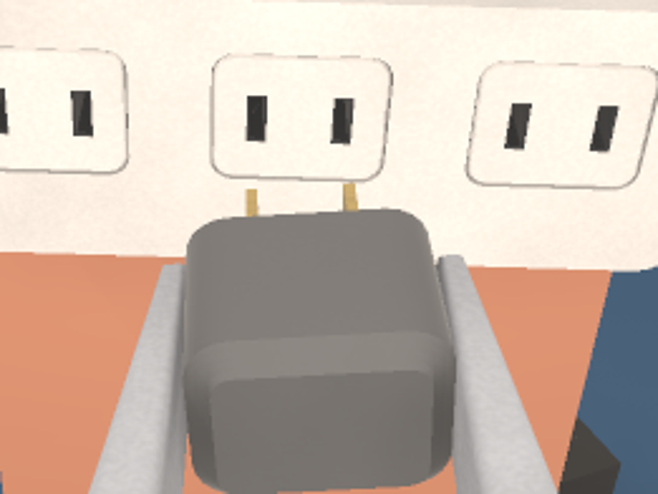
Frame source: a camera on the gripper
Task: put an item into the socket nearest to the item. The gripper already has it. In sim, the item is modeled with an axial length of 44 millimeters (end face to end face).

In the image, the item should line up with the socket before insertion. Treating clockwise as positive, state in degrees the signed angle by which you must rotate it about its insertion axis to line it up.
+5°
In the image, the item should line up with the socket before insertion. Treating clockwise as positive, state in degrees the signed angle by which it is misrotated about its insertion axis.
-5°
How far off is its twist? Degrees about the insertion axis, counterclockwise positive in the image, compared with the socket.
+5
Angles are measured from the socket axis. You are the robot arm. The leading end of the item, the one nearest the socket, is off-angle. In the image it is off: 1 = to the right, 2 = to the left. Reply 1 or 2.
2
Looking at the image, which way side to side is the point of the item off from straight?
Left
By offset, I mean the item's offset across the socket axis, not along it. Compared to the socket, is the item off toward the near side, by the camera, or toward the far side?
Toward the near side, 2.6 mm.
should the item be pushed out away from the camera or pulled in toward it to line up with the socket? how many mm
pushed out away from the camera, 2.6 mm
